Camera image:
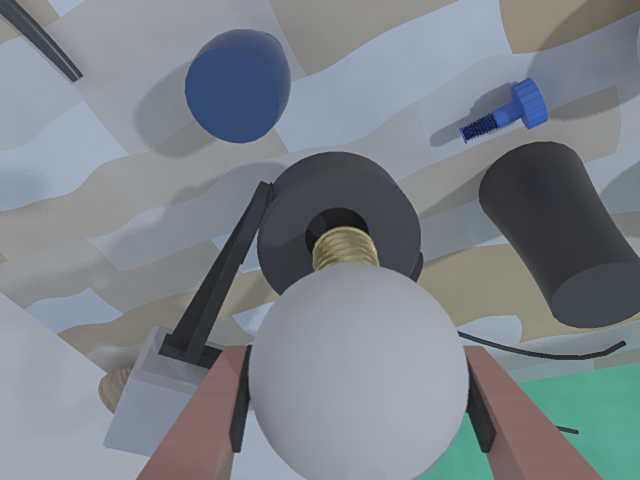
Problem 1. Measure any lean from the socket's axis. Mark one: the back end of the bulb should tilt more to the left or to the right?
right
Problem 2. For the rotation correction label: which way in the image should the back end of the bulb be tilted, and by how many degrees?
Right, 5°
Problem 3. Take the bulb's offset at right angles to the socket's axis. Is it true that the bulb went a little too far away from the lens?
Yes
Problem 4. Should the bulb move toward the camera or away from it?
toward
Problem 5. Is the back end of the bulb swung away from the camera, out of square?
Yes
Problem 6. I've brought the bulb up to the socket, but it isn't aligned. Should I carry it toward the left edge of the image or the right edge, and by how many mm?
The left edge, 1.5 mm
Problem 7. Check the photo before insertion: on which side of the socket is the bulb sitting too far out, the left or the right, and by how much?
The right, 1.5 mm
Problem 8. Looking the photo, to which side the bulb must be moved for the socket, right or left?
Left
